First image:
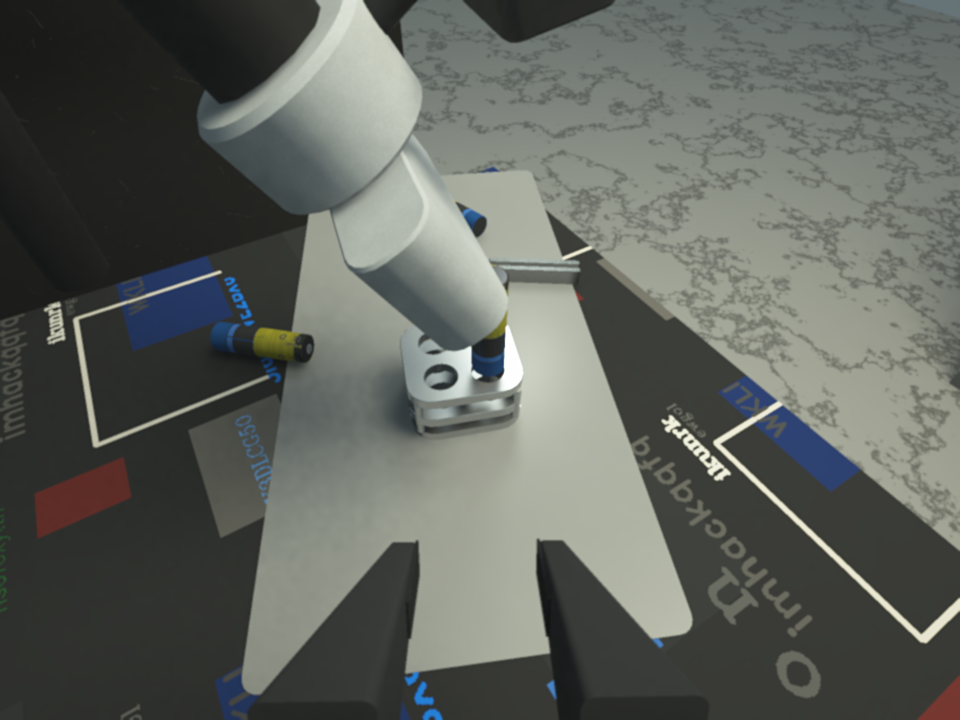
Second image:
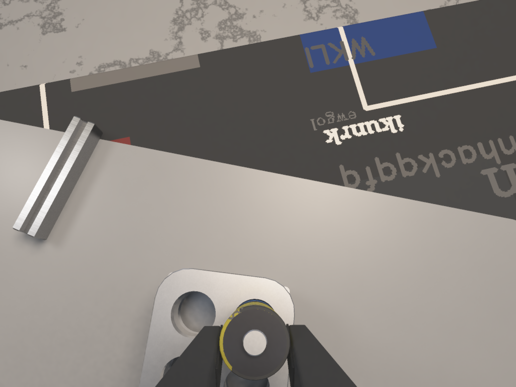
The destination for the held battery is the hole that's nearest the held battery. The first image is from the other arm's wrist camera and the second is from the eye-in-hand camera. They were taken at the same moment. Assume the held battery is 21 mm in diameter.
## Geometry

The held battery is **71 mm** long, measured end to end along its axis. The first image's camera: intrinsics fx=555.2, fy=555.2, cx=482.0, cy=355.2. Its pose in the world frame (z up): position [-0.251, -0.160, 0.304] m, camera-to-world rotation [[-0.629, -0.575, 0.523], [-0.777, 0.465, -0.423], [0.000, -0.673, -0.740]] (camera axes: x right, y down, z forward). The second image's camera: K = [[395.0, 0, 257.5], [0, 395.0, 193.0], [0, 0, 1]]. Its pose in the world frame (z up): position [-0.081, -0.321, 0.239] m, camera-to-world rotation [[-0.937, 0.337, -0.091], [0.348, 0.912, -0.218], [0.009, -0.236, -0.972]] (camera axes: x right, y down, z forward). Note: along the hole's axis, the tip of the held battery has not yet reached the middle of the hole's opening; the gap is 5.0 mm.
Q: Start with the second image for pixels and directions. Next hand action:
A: It's lined up and straight, so slide it straight in.

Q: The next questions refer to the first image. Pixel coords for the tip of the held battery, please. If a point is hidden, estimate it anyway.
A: x=488, y=364

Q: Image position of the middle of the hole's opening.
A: x=488, y=369

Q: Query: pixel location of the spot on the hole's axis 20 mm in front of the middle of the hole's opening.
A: x=488, y=347

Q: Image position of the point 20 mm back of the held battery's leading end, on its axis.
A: x=488, y=341

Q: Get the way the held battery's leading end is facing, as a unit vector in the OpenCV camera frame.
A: [0.00, 0.67, 0.74]

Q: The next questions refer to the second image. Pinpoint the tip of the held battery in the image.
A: x=254, y=323

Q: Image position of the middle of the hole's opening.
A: x=254, y=322

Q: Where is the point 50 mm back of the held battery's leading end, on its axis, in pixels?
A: x=254, y=334

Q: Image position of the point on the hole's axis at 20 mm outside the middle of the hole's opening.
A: x=254, y=325

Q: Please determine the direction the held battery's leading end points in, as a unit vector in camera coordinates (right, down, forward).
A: [-0.01, 0.24, 0.97]

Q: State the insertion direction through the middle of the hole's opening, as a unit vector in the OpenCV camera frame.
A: [-0.01, 0.24, 0.97]

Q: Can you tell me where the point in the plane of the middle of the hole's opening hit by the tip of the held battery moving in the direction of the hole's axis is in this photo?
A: x=254, y=322

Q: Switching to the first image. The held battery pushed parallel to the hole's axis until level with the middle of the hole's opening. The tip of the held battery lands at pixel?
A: x=488, y=369
